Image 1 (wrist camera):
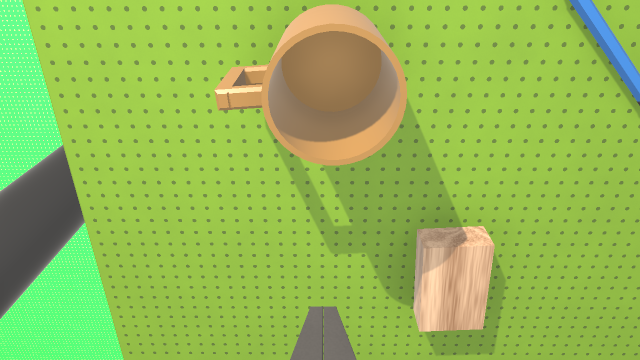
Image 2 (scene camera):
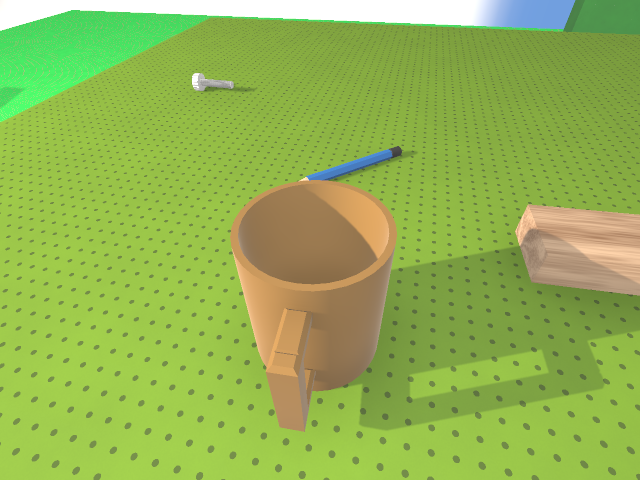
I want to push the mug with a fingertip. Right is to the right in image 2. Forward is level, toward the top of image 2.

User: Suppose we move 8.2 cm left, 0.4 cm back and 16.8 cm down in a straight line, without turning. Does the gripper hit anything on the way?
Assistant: Yes.
